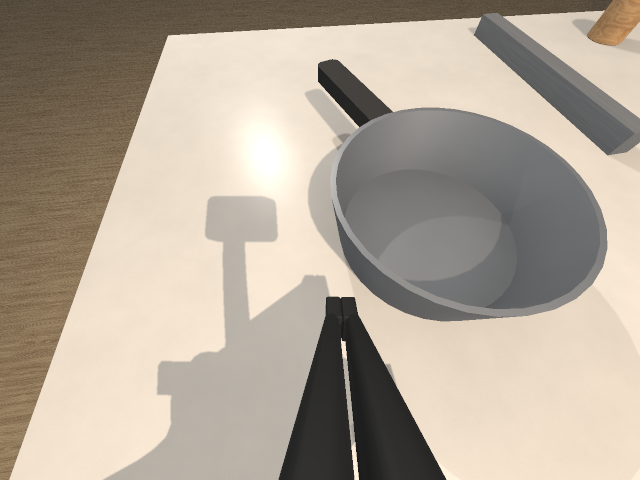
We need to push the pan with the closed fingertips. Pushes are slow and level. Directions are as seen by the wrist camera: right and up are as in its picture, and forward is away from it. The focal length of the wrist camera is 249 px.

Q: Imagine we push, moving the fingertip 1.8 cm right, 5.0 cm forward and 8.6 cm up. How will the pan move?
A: It slides, and turns clockwise by about 35° (seen from above).

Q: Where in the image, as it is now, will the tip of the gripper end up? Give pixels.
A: (359, 169)

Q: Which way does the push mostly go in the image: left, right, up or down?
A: up

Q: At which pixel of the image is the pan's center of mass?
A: (430, 213)
